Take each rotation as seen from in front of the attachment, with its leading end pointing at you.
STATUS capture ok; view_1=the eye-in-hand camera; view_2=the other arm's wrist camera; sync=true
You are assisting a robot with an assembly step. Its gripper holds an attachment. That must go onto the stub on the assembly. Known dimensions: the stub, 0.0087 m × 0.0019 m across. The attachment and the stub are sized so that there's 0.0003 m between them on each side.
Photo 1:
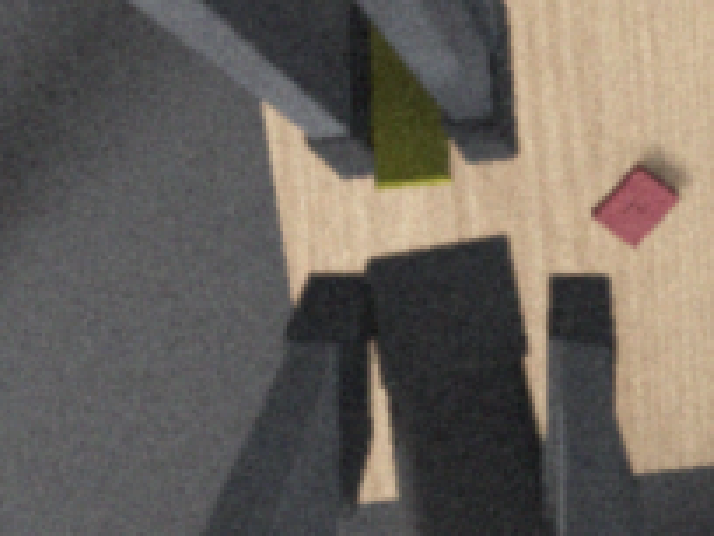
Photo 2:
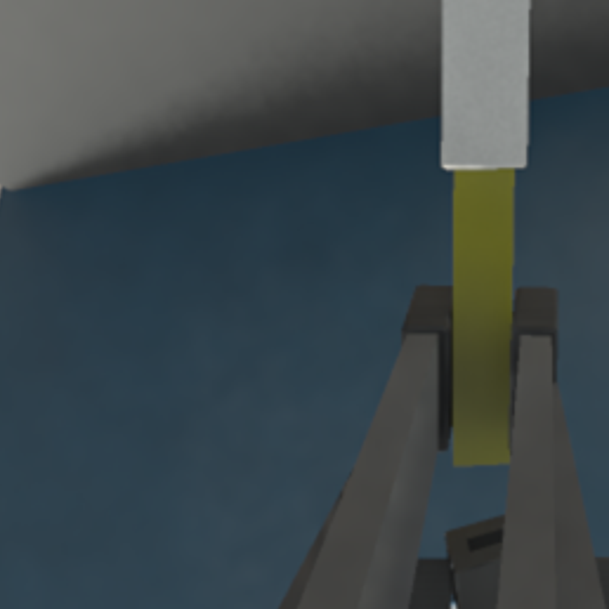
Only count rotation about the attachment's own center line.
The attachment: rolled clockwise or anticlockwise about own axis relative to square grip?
anticlockwise
